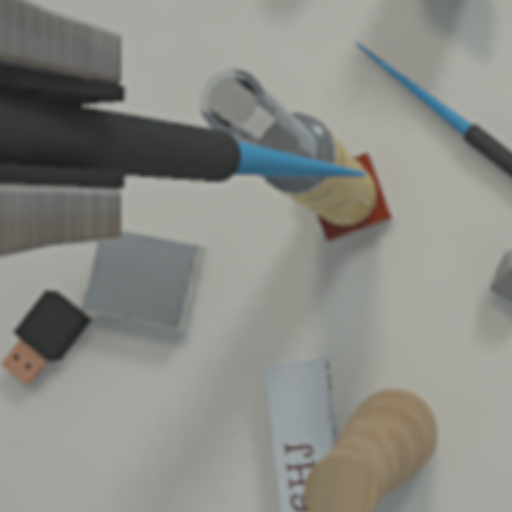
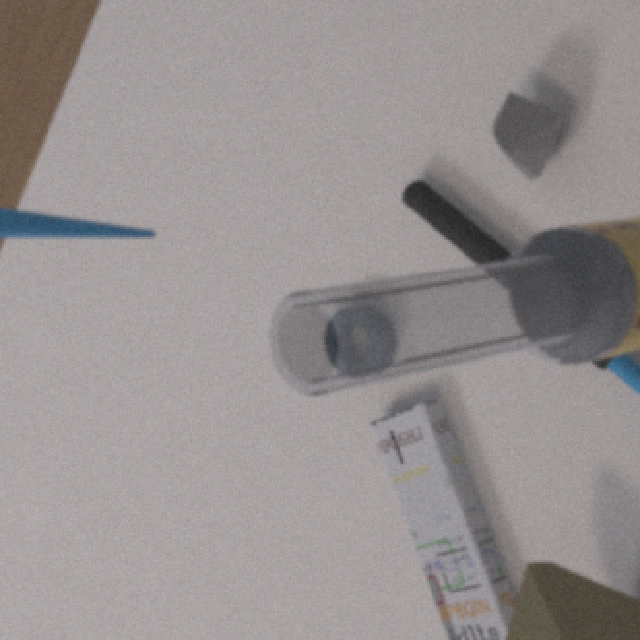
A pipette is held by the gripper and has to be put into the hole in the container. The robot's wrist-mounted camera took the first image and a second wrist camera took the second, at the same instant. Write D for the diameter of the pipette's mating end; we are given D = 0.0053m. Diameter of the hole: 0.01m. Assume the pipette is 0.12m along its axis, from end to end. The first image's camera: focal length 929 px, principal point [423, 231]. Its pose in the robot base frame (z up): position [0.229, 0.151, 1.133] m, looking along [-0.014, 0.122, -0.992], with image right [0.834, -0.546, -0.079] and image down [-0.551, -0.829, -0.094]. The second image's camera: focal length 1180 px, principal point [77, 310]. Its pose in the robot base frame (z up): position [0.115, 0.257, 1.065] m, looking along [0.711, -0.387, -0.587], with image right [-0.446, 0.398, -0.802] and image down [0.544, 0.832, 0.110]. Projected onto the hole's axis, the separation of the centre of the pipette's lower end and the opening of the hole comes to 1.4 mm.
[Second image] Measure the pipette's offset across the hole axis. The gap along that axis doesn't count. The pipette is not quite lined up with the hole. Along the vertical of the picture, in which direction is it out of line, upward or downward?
Upward
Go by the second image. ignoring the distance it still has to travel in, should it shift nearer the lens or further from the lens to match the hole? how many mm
nearer the lens, 25.2 mm
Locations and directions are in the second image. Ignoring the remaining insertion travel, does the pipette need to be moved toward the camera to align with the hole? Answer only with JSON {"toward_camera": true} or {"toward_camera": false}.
{"toward_camera": true}
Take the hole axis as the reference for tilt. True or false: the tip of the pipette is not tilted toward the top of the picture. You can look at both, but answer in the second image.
True
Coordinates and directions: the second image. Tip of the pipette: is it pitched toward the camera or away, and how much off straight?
Away, 15°
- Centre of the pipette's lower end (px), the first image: [363, 174]
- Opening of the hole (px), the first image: [232, 101]
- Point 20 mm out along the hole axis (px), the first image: [200, 74]
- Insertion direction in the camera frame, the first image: [0.08, 0.09, 0.99]
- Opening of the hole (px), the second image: [307, 343]
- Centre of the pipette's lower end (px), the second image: [152, 234]
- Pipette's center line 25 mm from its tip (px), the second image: [34, 225]
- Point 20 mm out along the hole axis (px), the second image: [187, 365]
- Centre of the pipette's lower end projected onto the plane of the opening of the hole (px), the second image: [160, 233]
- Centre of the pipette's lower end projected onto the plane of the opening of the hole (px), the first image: [364, 175]
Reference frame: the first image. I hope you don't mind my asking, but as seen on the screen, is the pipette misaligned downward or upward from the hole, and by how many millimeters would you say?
Downward, 15.1 mm
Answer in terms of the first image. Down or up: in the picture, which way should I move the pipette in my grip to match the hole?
up
